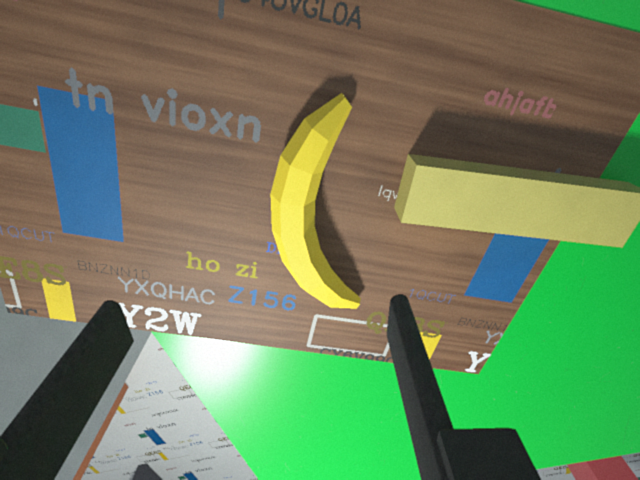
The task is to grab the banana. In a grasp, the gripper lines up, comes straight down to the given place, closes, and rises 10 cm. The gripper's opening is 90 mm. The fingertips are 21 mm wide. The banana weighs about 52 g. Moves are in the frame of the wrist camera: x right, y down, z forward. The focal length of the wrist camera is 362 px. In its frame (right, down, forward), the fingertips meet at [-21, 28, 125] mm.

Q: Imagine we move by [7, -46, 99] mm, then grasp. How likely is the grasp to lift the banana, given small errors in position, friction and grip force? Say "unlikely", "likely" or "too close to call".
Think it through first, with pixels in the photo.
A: Open fingertips: [224, 212] and [369, 210]
Their height above the table: 7 mm
Way in: clear.
The fingers overlap it by 16 mm from their tips.
Width at the pads: 26 mm
Once gripped, the pads press on it head-on.
Weight: about 52 g
Center of mass: [307, 225], 10 mm horizontally from the middle of where it's gripped
The pads can hold that.
Answer: likely
